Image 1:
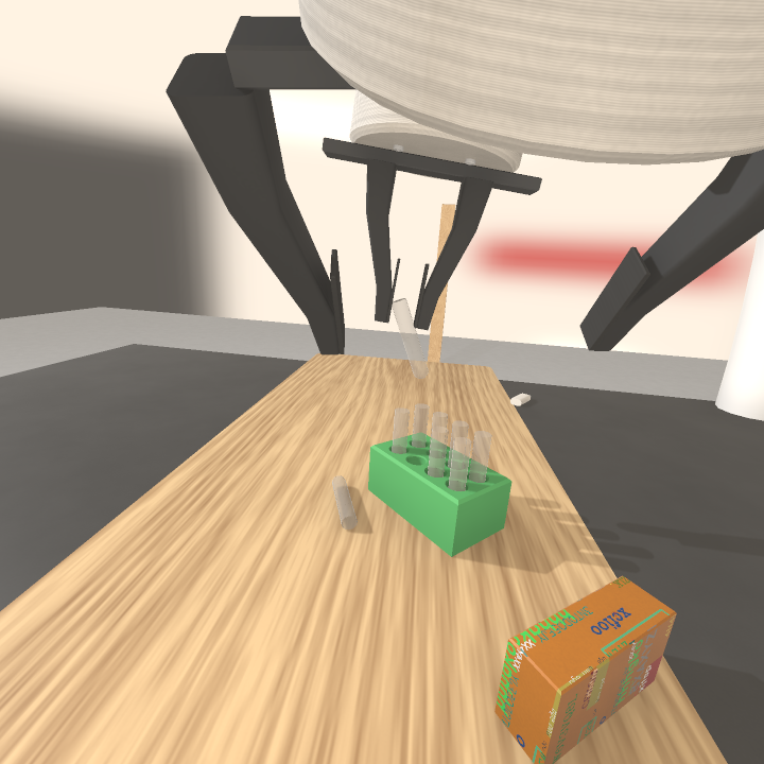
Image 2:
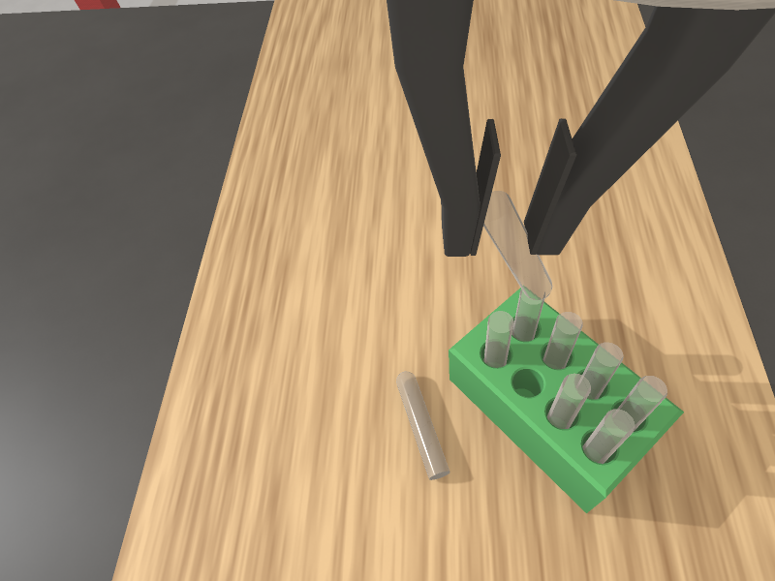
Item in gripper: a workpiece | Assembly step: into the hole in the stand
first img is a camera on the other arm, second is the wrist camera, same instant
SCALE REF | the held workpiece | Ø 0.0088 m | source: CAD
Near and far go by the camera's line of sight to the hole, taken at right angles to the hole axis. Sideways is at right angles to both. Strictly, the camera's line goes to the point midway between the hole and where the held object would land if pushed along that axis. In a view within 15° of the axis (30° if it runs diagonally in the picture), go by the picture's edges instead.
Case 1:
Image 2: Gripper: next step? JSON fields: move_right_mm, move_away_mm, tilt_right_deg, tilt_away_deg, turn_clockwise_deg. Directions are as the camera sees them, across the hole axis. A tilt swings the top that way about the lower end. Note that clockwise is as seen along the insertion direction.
{"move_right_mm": 3.9, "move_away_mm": -9.5, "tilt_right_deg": 20, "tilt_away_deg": 10, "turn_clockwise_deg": 0}
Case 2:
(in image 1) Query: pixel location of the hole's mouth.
(416, 459)
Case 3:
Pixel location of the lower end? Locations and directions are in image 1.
(422, 378)
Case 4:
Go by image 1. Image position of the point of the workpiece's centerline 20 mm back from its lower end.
(412, 345)
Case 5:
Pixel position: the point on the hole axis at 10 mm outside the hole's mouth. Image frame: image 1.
(418, 444)
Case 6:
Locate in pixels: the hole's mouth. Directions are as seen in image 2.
(528, 382)
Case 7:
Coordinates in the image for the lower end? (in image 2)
(540, 292)
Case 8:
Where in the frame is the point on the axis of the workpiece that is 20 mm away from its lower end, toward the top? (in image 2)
(523, 260)
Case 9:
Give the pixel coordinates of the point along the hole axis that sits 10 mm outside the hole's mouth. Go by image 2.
(531, 371)
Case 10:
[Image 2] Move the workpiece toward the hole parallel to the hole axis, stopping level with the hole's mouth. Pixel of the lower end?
(524, 356)
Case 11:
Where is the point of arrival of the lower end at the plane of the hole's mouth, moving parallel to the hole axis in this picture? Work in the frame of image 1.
(416, 452)
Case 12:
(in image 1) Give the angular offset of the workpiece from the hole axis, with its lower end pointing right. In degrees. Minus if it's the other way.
+21.5
